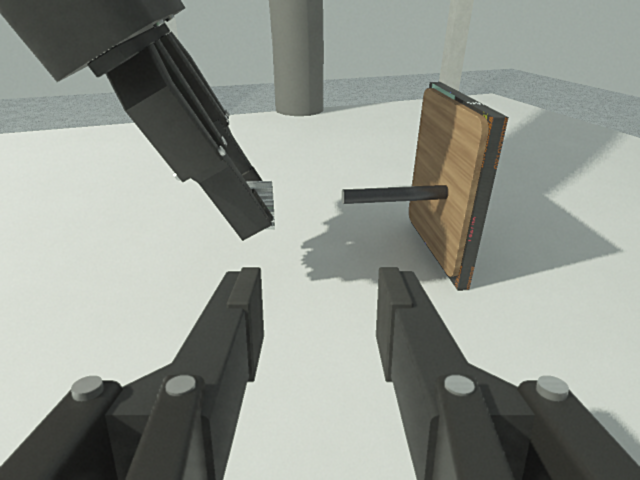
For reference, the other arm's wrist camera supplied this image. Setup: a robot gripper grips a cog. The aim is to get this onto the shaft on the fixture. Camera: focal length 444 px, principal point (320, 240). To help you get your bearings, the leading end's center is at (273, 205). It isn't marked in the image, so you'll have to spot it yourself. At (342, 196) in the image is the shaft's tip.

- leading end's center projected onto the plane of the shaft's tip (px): (341, 201)

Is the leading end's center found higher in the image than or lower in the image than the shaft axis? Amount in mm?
lower, 3.1 mm

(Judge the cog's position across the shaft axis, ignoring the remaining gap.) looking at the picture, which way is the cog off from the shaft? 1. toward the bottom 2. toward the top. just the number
1

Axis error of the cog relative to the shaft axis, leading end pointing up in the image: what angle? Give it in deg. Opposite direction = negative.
0

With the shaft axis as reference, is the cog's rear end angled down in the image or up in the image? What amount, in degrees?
0 degrees

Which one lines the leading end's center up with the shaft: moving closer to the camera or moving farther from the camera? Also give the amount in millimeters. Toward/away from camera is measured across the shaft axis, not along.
Unclear from this view: somewhere between 12.0 mm closer and 2.0 mm farther. A closer look or another angle would help.
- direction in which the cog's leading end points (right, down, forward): [0.99, -0.06, 0.13]
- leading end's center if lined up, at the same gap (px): (273, 199)
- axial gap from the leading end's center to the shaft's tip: 41.7 mm
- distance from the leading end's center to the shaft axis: 6.4 mm
